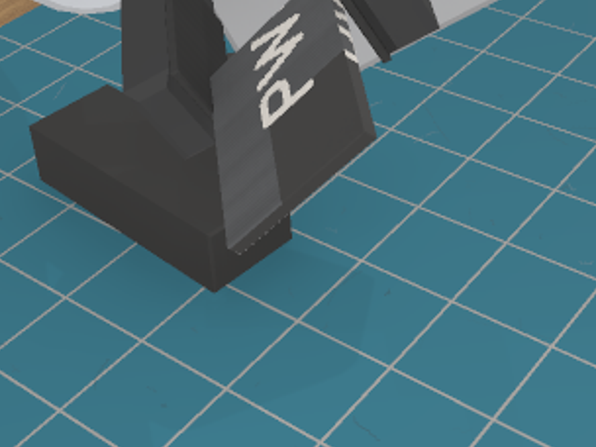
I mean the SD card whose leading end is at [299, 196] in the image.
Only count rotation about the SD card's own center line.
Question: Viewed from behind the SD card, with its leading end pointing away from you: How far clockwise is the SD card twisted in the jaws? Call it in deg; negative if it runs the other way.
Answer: 18
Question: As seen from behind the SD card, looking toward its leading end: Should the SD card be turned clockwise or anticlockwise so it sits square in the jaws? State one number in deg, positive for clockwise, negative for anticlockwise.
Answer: -18
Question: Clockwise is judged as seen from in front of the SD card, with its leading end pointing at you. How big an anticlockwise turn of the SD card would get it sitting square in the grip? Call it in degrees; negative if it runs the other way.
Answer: -18
